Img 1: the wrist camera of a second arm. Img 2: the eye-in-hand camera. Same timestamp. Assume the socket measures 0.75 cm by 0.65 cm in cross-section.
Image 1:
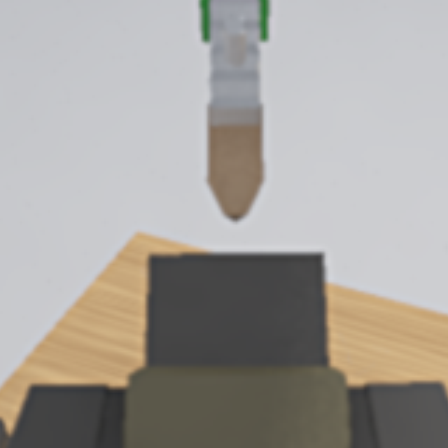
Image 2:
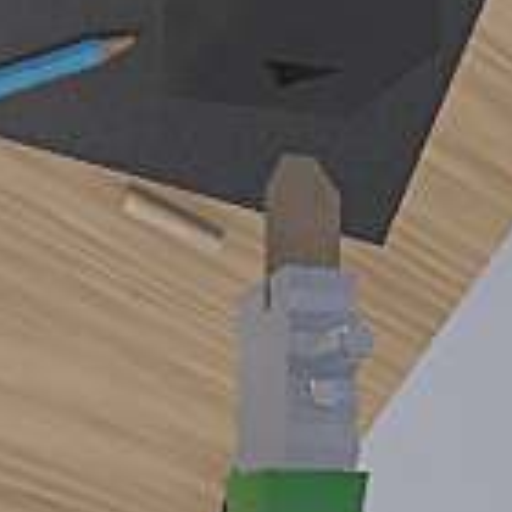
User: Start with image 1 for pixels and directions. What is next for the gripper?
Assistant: It's lined up and straight, so slide it straight in.

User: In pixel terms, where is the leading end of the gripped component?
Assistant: [235, 217]

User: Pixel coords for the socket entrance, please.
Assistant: [236, 281]

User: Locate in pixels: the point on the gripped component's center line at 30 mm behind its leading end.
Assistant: [234, 10]

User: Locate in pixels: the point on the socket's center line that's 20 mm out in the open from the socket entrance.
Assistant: [235, 130]

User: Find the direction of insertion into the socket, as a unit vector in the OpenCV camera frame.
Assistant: [0.01, 0.87, -0.49]

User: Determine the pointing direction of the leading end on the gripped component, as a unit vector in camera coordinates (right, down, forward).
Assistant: [0.01, 0.87, -0.49]

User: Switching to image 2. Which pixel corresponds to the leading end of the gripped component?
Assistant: [295, 157]

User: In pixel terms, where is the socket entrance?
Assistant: [295, 73]

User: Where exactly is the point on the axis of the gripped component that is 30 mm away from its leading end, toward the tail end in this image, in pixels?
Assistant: [294, 494]

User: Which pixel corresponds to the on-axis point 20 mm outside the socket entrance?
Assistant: [294, 286]

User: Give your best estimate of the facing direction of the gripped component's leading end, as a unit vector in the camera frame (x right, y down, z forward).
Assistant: [0.01, -0.97, 0.24]

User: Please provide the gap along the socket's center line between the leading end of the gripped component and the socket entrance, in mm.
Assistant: 8.1 mm

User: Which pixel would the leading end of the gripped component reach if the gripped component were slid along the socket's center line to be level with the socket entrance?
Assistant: [296, 73]

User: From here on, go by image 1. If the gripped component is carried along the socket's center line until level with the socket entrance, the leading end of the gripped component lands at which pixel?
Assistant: [235, 281]
